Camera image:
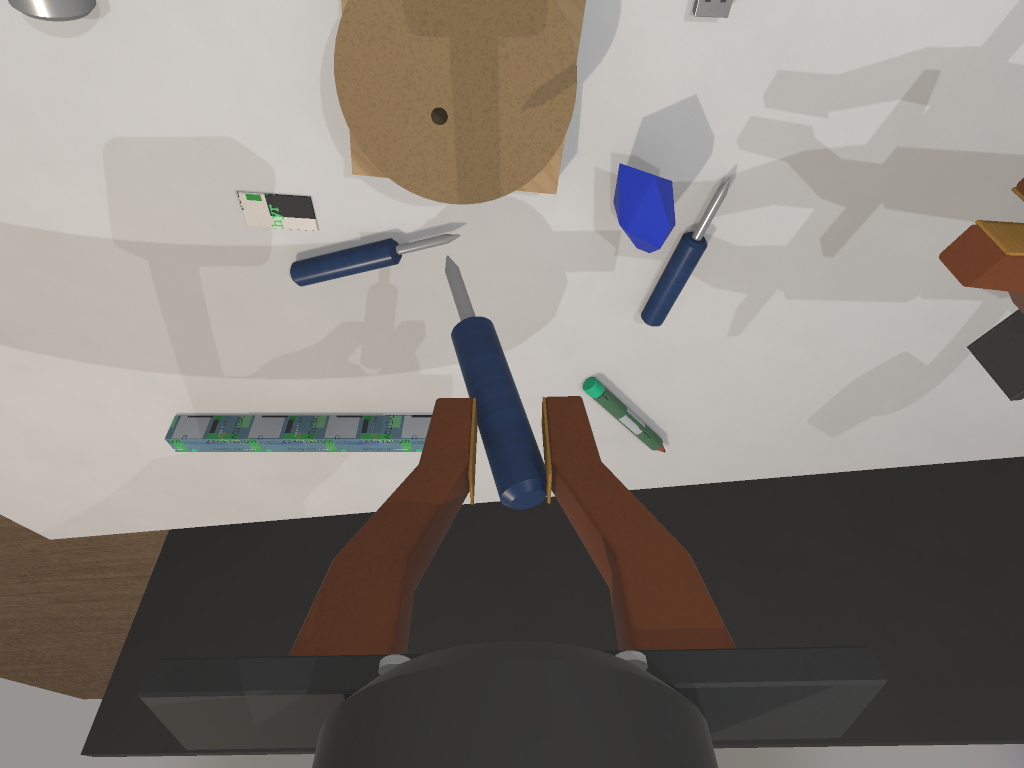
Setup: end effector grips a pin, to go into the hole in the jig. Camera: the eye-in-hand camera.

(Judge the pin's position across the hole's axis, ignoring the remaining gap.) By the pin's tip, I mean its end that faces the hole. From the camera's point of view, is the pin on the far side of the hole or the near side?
The far side
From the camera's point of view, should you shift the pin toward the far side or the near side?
The near side
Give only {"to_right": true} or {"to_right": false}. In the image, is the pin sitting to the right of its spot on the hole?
{"to_right": true}
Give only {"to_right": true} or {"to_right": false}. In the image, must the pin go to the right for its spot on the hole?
{"to_right": false}
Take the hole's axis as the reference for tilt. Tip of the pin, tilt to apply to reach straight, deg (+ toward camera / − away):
-9°
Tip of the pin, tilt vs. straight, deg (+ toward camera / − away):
9°
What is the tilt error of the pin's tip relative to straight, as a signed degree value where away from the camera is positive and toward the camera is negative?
-9°
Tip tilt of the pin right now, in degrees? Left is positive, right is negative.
+19°
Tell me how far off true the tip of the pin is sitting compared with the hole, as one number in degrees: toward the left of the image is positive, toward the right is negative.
19°
